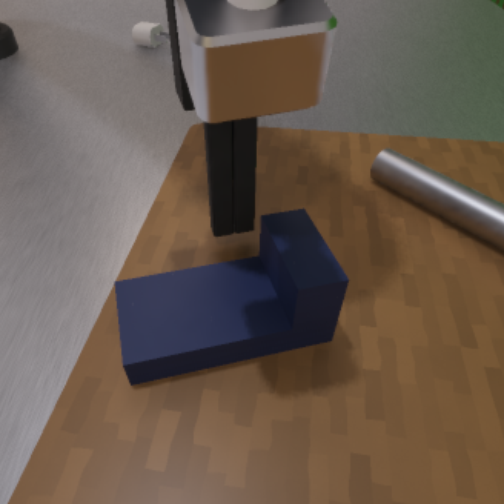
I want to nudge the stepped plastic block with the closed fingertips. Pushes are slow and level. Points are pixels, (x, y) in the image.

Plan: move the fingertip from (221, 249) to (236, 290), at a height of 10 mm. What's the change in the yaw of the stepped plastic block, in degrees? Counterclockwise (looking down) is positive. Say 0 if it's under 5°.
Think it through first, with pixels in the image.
In the image, it goes mostly down.
The center of mass is at (241, 299). Projected to the push's height, it's at (241, 305).
The push's line passes through the center of mass.
Pushing down, through the center of mass, slides it with almost no turn.
Answer: 0
